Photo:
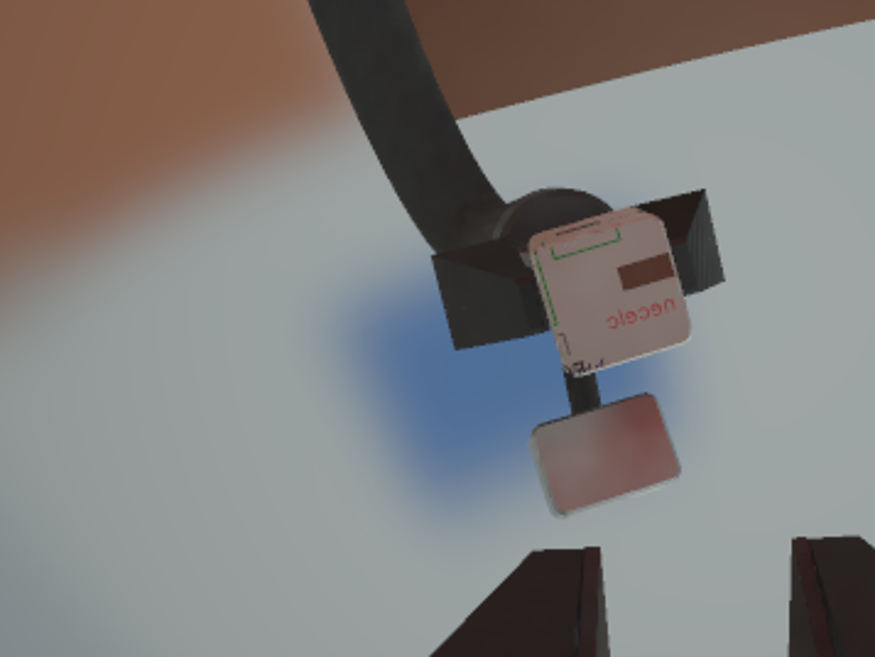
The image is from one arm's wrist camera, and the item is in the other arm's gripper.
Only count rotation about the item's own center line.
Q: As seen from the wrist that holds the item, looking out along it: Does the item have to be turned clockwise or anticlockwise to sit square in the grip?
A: anticlockwise
